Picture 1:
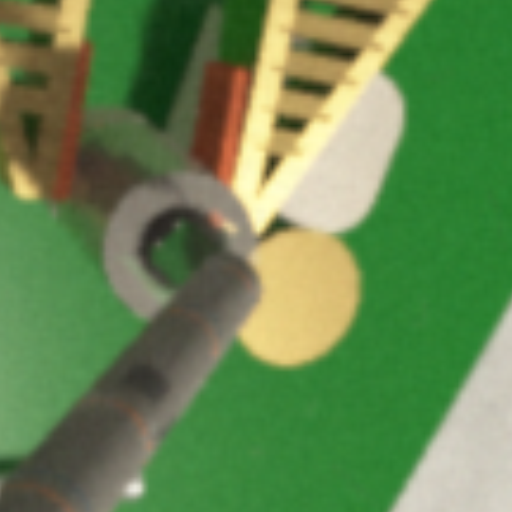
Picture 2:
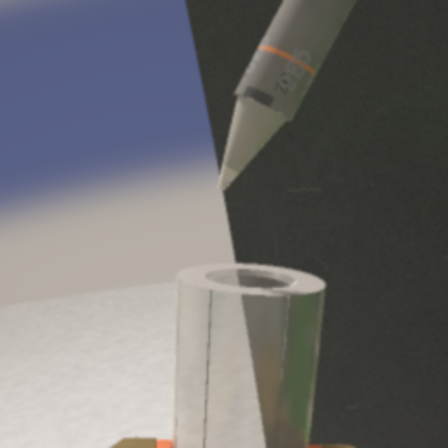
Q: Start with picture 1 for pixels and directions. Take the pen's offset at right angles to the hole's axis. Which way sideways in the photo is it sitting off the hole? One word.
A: right
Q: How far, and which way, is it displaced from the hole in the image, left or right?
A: 4.4 mm right
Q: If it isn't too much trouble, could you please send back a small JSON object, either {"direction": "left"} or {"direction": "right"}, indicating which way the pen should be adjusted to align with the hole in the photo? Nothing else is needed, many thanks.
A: {"direction": "left"}
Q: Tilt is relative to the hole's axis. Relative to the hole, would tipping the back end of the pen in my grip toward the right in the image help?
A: Yes
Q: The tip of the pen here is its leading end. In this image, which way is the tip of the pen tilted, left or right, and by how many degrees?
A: Right, 24 degrees
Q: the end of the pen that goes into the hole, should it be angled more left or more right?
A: left
